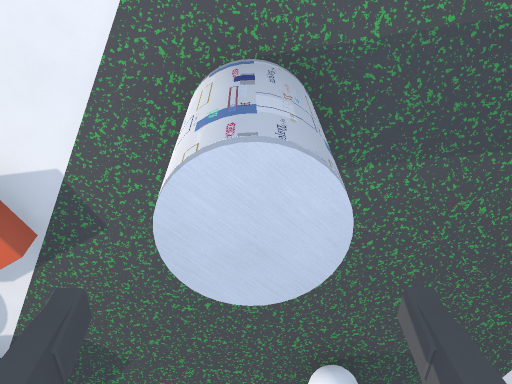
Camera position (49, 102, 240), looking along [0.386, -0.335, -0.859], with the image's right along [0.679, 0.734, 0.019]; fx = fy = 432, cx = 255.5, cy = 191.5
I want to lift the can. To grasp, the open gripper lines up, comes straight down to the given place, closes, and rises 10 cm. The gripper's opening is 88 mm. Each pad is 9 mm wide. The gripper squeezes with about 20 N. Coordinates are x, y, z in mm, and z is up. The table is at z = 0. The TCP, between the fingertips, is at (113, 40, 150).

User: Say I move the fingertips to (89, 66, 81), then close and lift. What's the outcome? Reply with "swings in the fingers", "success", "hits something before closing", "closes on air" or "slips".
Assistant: slips

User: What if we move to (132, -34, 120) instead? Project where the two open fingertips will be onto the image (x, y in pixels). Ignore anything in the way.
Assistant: (41, 362) and (252, 361)

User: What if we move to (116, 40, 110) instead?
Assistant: (130, 226) and (370, 226)

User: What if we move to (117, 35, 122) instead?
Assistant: (114, 257) and (367, 257)
